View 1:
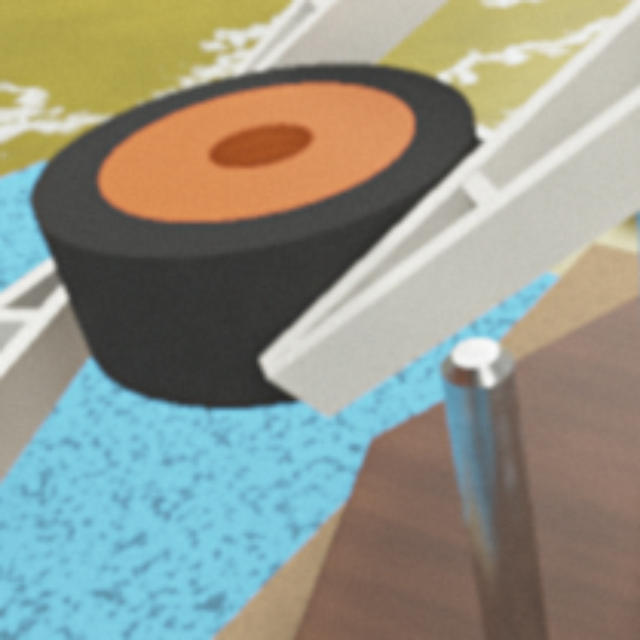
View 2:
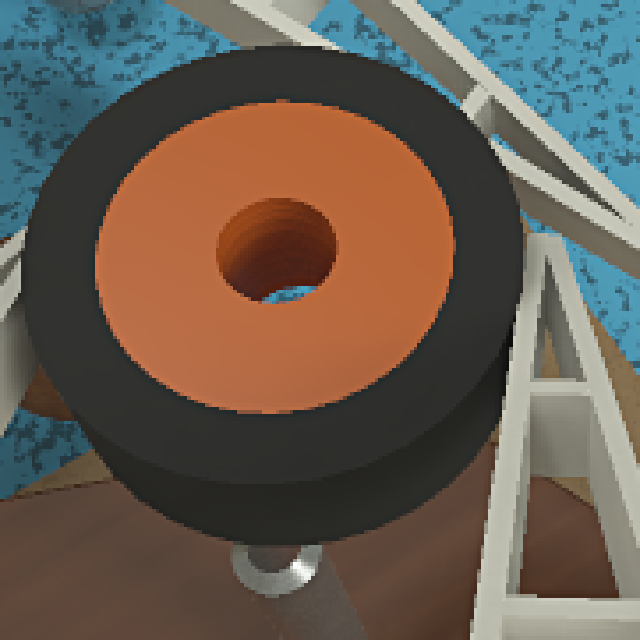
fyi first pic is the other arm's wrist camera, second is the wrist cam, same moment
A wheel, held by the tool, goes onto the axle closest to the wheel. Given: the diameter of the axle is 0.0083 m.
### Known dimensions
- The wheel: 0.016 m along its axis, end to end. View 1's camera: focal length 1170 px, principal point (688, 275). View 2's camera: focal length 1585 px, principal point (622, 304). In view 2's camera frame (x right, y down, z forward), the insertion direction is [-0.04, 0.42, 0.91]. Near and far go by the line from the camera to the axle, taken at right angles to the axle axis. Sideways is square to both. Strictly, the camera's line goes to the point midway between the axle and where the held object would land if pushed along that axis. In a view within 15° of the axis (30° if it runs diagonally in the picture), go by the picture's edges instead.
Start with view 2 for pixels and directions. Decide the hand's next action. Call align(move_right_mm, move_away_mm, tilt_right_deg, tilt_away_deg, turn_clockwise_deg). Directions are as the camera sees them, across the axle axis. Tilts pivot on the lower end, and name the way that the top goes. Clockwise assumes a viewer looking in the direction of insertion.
align(-10.0, -12.8, -3, 0, 0)
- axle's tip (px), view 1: (475, 352)
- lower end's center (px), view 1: (302, 289)
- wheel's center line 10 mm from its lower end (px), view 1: (277, 203)
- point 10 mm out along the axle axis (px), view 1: (464, 278)
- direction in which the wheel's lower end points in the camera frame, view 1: [0.06, 0.84, 0.54]
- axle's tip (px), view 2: (273, 546)
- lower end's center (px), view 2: (298, 334)
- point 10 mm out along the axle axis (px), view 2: (254, 515)
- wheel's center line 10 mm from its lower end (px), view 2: (285, 284)
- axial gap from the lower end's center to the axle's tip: 12.8 mm
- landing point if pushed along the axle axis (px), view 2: (318, 387)
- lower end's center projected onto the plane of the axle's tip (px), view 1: (326, 388)
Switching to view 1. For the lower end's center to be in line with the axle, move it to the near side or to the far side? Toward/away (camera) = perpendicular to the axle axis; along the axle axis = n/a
far side
